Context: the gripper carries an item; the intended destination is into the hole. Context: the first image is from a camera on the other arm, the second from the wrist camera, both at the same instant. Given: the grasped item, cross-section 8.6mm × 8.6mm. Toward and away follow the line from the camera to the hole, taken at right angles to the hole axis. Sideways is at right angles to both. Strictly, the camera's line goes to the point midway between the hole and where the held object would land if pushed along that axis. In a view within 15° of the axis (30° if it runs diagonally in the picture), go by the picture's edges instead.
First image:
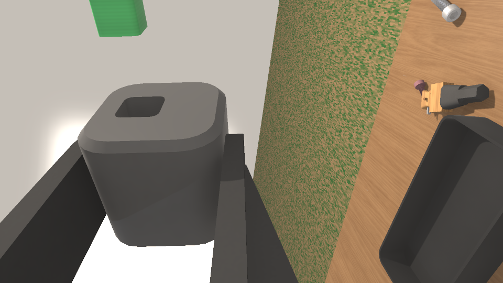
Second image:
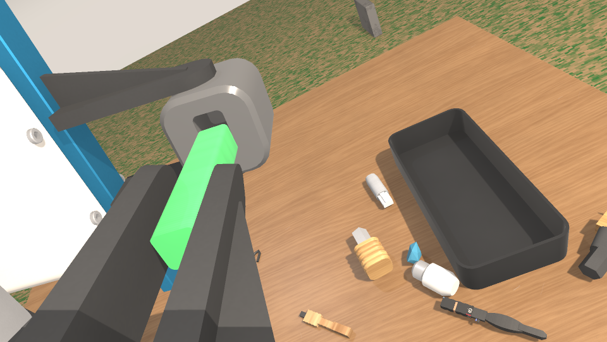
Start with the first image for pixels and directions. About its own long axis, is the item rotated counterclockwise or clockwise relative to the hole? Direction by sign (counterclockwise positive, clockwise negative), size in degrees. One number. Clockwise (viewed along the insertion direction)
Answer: 2
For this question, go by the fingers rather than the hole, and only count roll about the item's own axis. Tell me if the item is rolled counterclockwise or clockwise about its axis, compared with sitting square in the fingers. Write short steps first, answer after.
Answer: Across its leading end, its midline runs from (104, 31) to (144, 30)
Square in the fingers, that would run from (107, 29) to (141, 32)
So it's rolled about 18° counterclockwise
=> counterclockwise
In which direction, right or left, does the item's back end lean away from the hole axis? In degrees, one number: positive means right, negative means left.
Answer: 1
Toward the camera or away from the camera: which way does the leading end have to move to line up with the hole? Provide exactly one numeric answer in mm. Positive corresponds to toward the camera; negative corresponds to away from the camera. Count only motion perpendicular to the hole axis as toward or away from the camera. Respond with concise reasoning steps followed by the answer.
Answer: The first image: leading end at (124, 30), hole at (141, 106)
The second image: leading end at (218, 141), hole at (212, 127)
Let g be the gap along the axis, d the offset away from the first image's camera, and s the offset to the right in the first image
s ≈ 0.3 mm
In the first image it looks 16.5 mm out along the axis: 0.9 g + 0.44 d = 16.5
In the second image it looks 2.9 mm out along the axis: 0.47 g - 0.79 d + 0.39 s = 2.9
Solving: g = 15.5 mm, d = 5.7 mm
=> 5.7
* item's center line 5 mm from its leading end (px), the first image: (118, 6)
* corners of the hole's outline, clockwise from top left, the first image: (126, 97), (166, 96), (157, 116), (112, 117)
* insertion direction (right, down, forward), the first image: [0.02, 0.82, 0.57]
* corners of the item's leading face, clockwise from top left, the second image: (196, 132), (226, 122), (239, 150), (210, 159)
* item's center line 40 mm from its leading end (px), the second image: (182, 245)
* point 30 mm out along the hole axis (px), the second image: (189, 181)
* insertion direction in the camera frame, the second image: [-0.02, -0.53, 0.85]
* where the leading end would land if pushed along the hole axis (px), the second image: (226, 117)
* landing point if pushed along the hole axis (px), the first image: (140, 95)
